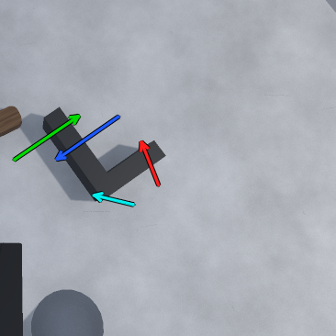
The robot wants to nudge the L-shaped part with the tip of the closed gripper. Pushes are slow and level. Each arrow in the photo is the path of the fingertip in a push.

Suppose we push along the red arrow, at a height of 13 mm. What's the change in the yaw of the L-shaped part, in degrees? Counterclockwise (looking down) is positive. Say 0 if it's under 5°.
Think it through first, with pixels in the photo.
The push goes from (158, 184) to (141, 142).
In the photo, it goes mostly up.
The center of mass is at (96, 160).
The push's line passes right of the center of mass.
Pushing up, right of the center of mass, turns it counterclockwise.
Answer: 30
